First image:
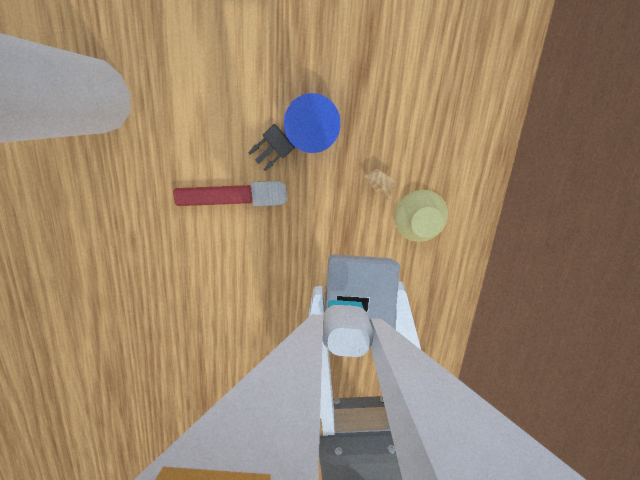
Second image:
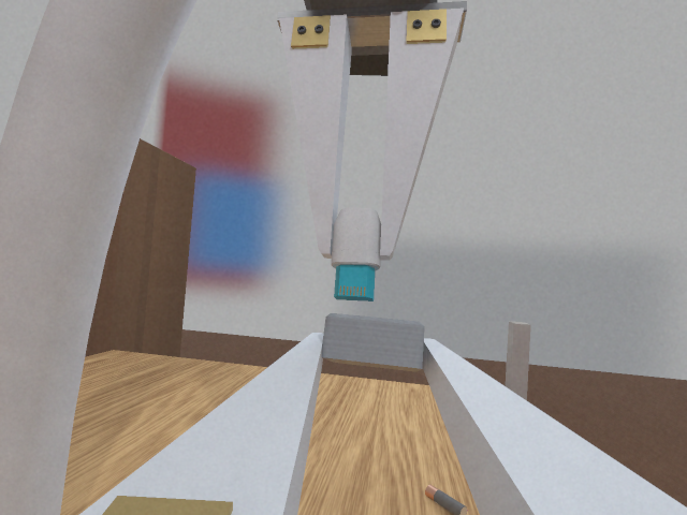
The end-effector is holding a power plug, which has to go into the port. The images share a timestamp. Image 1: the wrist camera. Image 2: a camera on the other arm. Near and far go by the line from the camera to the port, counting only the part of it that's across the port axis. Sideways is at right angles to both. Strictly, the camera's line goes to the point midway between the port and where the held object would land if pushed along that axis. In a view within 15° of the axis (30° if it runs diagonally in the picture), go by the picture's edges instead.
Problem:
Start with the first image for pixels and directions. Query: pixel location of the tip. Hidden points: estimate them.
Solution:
(344, 310)
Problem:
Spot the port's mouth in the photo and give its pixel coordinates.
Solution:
(352, 307)
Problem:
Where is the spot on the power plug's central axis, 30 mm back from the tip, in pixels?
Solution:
(347, 335)
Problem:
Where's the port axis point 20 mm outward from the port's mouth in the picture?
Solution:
(357, 318)
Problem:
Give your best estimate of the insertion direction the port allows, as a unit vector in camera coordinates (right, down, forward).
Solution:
[-0.04, -0.08, 1.00]
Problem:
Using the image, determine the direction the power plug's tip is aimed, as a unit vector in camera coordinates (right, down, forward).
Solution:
[0.01, -0.13, 0.99]
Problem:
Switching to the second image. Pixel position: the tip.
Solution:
(353, 298)
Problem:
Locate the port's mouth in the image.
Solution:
(363, 320)
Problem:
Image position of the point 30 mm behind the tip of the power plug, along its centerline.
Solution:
(357, 227)
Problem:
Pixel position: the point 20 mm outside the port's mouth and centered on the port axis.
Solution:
(368, 271)
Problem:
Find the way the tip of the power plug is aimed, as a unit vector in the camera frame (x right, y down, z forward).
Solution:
[-0.07, 0.97, -0.25]
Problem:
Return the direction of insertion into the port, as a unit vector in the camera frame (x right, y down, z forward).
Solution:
[-0.12, 0.95, -0.30]
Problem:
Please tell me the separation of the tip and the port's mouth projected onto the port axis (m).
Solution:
0.0083 m
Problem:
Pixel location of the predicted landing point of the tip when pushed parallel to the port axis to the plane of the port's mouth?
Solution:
(351, 319)
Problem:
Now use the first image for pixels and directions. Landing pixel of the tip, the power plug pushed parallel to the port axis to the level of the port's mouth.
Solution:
(342, 306)
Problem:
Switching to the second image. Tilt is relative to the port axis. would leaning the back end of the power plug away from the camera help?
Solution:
yes
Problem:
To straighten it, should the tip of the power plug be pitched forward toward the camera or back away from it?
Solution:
The tip should be pitched forward toward the camera.
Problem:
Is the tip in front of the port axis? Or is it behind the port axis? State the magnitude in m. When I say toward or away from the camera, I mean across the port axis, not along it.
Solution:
behind, 0.0006 m
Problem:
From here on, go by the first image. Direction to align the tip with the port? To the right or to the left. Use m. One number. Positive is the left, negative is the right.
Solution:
-0.0044
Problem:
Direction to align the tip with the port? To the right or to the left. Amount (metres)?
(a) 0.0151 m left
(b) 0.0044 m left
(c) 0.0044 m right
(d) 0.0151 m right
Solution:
c
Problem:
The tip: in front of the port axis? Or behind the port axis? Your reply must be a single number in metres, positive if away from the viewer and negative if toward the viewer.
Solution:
-0.0022
